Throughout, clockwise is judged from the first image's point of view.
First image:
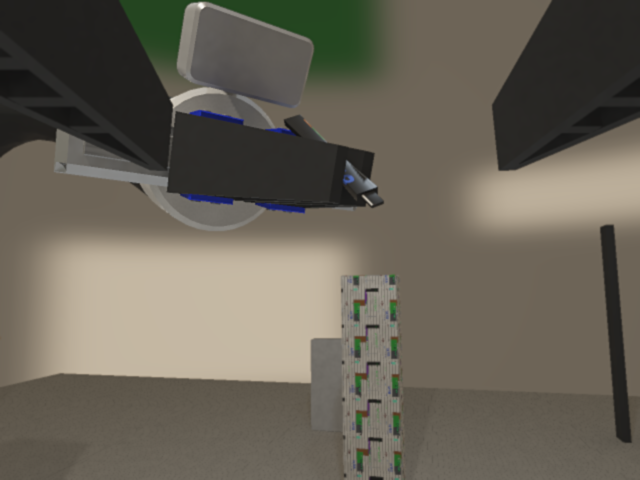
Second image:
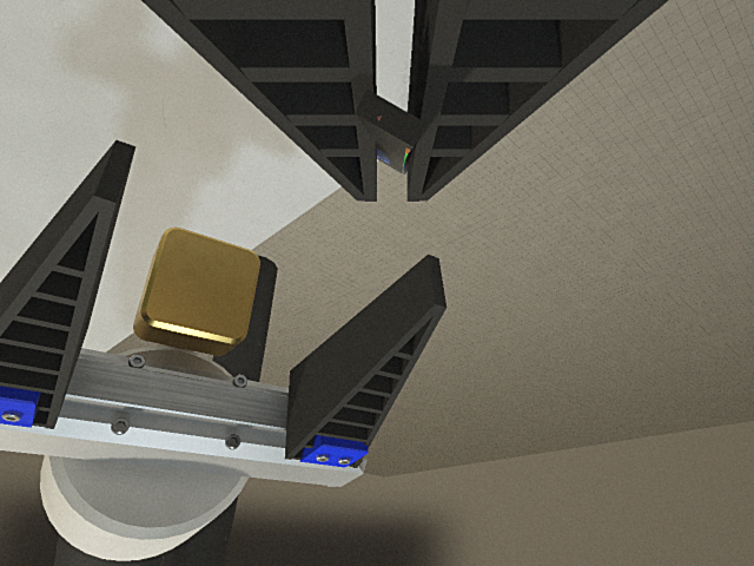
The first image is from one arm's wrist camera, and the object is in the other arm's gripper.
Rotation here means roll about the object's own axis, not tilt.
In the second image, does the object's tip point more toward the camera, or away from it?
Away

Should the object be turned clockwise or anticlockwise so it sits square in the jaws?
Clockwise
